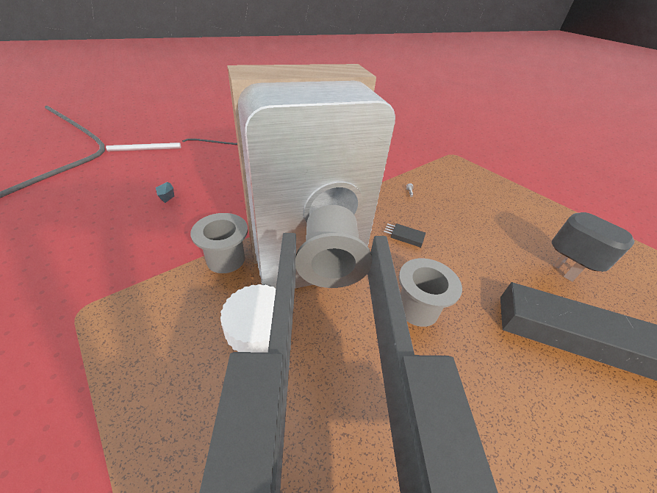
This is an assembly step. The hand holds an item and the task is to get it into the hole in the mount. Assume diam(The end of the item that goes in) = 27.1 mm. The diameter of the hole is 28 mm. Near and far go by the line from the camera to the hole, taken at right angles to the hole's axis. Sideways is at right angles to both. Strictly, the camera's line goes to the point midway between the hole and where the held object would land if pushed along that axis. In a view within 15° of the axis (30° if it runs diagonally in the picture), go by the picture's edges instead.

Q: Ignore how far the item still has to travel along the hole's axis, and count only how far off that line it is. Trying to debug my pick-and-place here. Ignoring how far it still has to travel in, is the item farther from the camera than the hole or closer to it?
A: Farther

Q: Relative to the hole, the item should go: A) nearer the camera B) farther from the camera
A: A

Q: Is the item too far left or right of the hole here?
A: left

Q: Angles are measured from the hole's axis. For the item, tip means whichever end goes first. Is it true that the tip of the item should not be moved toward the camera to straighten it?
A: No

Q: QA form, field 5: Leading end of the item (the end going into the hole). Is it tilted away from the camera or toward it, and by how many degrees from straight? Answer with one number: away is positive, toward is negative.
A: 6°

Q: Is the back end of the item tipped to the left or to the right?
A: left

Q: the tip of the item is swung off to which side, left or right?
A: right

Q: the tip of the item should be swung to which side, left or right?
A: left
